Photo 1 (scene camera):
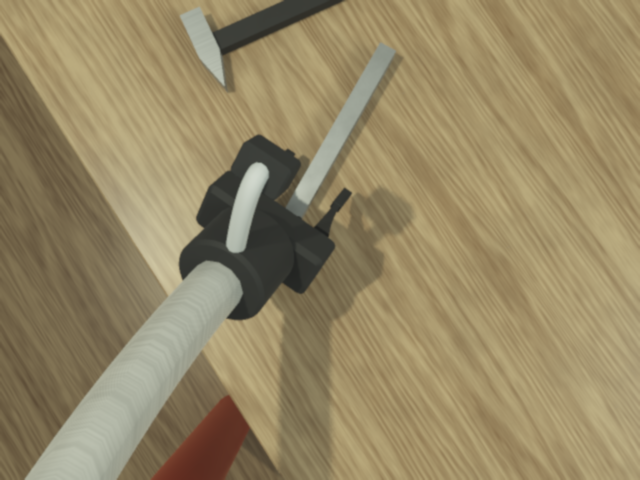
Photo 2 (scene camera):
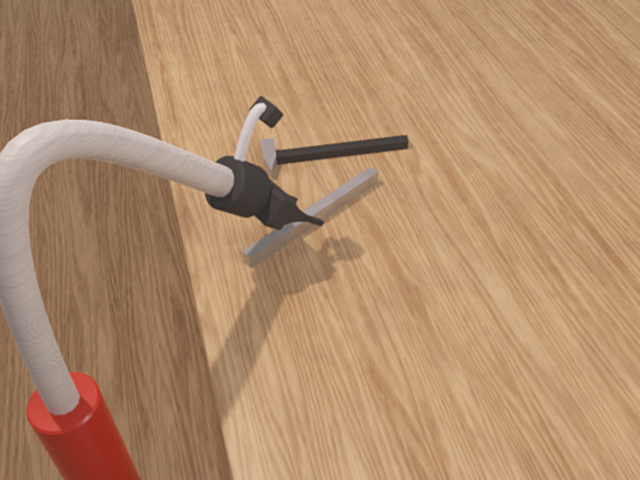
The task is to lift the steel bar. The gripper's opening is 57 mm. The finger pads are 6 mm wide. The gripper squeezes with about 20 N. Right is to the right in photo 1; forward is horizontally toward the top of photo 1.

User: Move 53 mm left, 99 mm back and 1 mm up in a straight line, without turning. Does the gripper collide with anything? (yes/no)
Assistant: no
